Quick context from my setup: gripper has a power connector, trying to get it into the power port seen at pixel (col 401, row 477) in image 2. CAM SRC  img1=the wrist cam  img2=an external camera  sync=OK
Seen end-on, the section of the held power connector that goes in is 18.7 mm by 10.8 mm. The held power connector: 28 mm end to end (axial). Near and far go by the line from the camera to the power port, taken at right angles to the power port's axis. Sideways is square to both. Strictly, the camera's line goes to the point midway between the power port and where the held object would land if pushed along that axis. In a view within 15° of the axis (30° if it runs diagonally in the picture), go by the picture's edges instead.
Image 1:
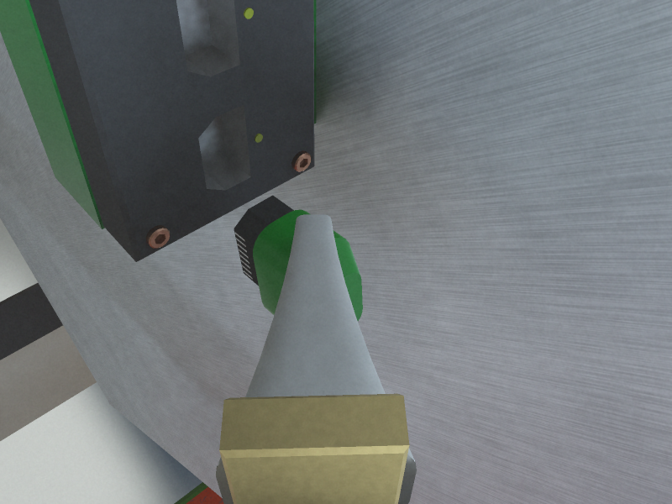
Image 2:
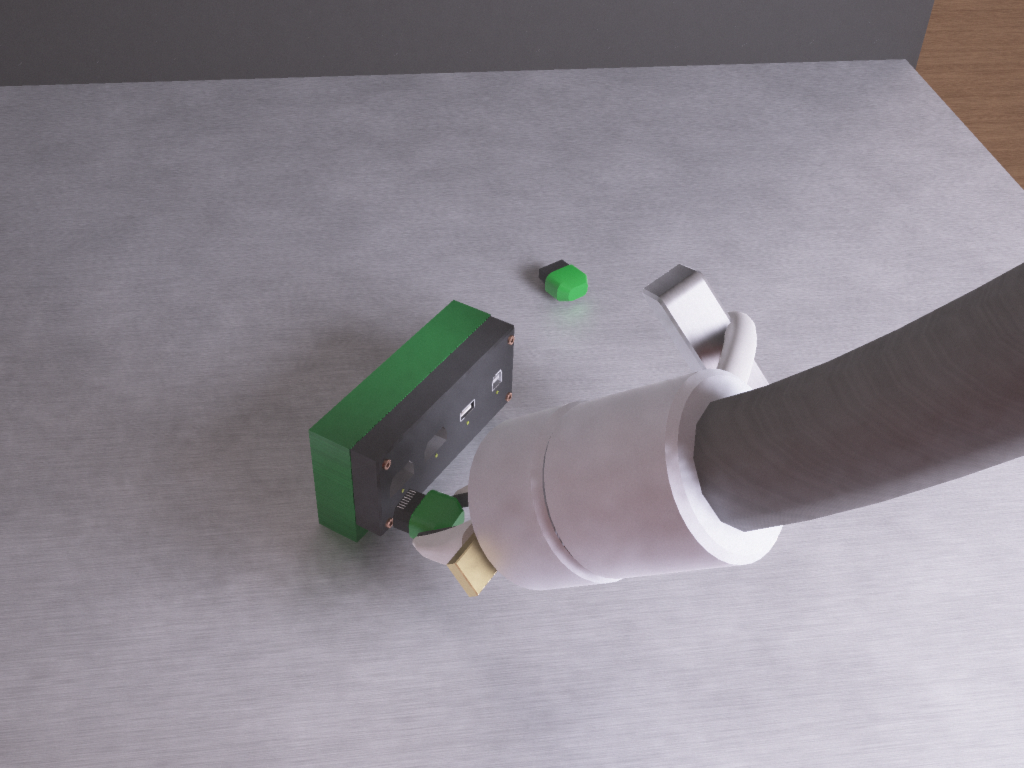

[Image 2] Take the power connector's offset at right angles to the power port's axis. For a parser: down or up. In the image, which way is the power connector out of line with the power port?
down

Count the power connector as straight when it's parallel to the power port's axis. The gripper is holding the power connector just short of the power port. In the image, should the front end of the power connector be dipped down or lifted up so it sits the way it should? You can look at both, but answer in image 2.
up

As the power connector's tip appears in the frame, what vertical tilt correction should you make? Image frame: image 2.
Tip tilted up

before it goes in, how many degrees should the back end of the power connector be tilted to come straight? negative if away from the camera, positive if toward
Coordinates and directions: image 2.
+4°

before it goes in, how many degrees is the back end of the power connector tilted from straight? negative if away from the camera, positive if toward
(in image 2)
-4°

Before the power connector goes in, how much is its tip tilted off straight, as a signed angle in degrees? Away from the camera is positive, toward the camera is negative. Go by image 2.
-4°

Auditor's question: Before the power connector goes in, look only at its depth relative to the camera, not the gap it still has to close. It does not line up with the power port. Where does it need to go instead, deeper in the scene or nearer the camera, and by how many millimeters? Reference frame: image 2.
Deeper in the scene, 10.9 mm

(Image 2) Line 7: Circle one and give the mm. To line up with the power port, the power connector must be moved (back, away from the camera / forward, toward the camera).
Back, away from the camera, 10.9 mm
